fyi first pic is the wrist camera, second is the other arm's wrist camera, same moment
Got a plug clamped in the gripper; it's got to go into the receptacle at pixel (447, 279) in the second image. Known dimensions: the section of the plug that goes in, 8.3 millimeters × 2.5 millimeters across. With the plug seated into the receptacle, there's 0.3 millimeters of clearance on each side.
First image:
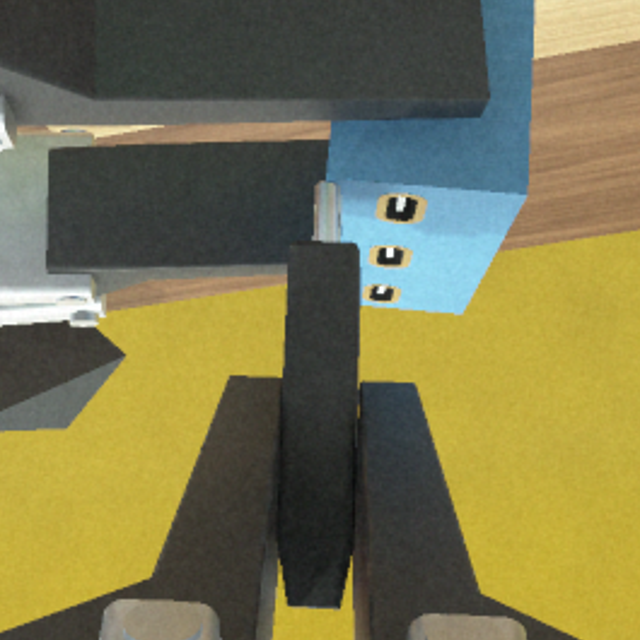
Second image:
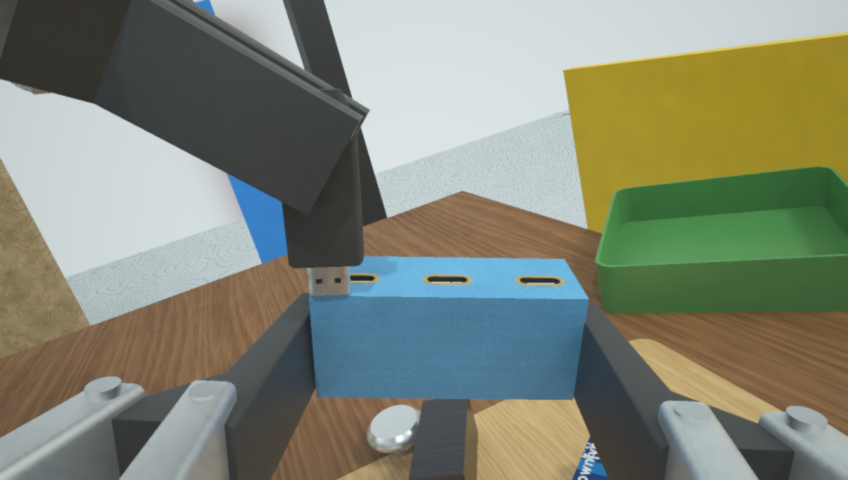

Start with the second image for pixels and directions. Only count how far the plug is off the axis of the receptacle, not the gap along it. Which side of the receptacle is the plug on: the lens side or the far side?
the lens side
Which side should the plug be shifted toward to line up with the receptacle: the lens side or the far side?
the far side
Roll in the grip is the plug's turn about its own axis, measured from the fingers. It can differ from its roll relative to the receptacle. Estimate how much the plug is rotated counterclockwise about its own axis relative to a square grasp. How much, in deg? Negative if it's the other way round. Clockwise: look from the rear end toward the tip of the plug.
3
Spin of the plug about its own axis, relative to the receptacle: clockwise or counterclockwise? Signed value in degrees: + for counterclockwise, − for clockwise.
3
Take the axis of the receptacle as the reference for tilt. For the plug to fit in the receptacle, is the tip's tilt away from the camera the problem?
No
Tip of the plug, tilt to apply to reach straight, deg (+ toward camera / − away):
-3°
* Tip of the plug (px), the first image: (329, 194)
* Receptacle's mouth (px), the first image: (390, 256)
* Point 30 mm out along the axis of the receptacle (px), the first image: (371, 515)
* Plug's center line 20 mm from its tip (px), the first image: (322, 391)
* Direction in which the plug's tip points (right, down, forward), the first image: [0.05, -0.94, 0.34]
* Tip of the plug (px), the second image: (330, 293)
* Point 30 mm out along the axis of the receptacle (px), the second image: (452, 141)
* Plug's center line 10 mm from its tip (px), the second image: (326, 247)
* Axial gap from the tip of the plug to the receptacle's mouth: 0.03 cm
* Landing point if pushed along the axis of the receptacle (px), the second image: (330, 294)
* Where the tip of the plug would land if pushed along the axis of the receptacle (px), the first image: (329, 191)
